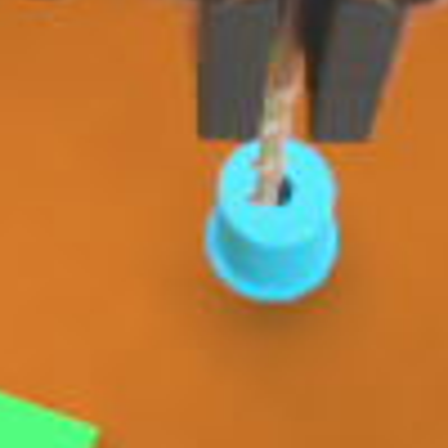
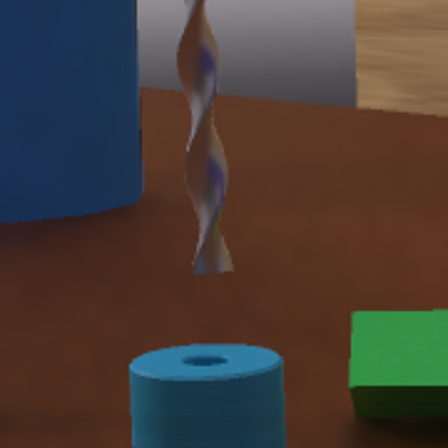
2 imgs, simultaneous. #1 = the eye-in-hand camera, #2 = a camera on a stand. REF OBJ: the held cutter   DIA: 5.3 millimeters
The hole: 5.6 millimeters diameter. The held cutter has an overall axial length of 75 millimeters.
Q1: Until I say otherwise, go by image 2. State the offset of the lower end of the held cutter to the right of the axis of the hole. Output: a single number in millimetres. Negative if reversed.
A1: 1.2
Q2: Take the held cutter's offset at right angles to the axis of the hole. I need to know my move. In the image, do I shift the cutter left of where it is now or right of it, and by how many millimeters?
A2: Left of it, 1.2 mm
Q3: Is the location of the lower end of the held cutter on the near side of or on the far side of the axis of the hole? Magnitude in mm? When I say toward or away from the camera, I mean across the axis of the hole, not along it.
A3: 6.4 mm to the far side
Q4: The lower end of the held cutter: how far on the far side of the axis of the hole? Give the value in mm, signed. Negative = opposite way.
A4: 6.4
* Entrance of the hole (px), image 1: (275, 189)
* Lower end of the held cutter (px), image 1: (260, 200)
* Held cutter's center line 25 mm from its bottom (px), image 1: (270, 129)
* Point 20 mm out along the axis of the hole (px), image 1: (281, 132)
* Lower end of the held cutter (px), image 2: (212, 271)
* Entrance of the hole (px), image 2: (206, 359)
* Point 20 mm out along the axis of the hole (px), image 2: (199, 191)
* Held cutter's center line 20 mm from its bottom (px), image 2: (201, 106)
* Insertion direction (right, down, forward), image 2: [0.04, 1.00, 0.08]
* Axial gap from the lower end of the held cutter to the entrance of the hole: 9.3 mm
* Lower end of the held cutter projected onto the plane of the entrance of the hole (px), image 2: (215, 348)
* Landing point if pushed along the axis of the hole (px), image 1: (259, 224)
